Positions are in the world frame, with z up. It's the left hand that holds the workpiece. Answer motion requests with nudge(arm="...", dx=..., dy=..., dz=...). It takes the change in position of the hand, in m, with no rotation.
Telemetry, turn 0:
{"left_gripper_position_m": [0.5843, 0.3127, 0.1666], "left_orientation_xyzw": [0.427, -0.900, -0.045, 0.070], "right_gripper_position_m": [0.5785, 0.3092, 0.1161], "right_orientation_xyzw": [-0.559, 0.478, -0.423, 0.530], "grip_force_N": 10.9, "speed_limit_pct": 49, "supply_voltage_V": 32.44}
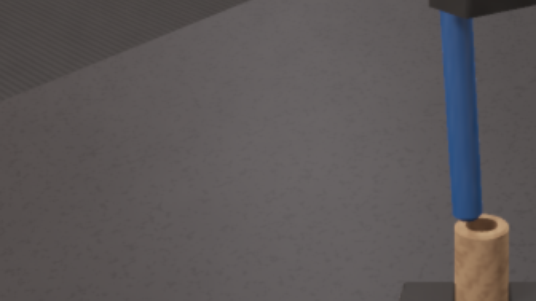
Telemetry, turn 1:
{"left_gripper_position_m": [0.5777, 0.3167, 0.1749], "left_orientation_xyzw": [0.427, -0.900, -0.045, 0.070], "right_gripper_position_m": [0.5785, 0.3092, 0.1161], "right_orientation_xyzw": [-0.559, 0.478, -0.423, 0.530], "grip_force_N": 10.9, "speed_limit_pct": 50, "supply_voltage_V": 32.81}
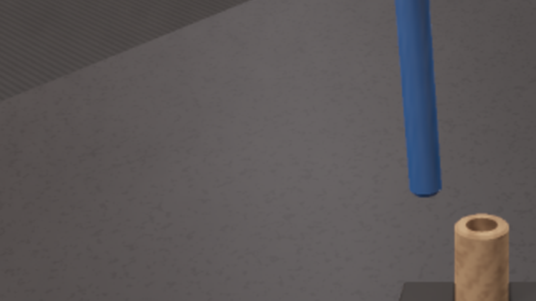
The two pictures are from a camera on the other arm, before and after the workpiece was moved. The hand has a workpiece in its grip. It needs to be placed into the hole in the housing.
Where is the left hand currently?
[0.5777, 0.3167, 0.1749]
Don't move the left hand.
nudge(arm="left", dx=0.0000, dy=0.0000, dz=0.0000)
